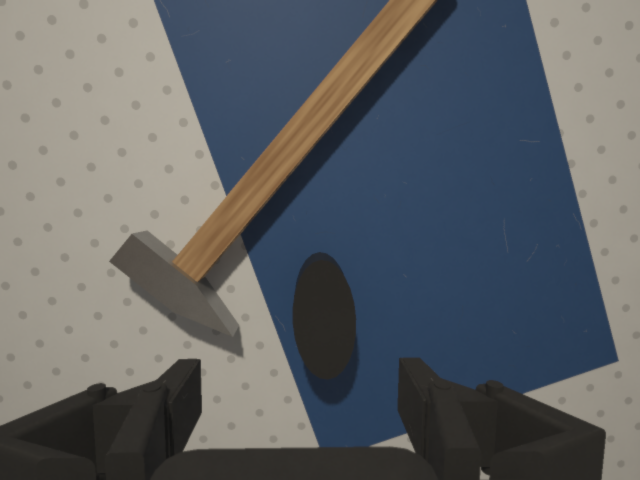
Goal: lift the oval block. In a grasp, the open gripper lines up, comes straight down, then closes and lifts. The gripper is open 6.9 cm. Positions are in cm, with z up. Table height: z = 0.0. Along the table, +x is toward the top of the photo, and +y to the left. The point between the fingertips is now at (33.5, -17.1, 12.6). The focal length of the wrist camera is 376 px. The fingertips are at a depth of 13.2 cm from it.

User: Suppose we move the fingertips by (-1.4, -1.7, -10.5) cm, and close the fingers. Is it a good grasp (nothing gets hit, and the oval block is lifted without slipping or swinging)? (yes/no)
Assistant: yes

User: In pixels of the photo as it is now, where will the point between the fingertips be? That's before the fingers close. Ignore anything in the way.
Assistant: (331, 323)

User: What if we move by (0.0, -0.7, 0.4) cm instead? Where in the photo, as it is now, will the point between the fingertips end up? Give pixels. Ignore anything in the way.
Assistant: (321, 390)

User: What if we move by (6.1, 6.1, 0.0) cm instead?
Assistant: (112, 210)

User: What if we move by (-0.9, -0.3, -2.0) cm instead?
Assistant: (309, 380)

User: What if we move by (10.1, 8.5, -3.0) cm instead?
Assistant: (86, 107)

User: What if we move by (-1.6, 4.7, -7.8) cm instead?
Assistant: (219, 344)

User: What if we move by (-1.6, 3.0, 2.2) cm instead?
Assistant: (197, 474)

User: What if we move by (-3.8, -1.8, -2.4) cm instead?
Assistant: (343, 440)
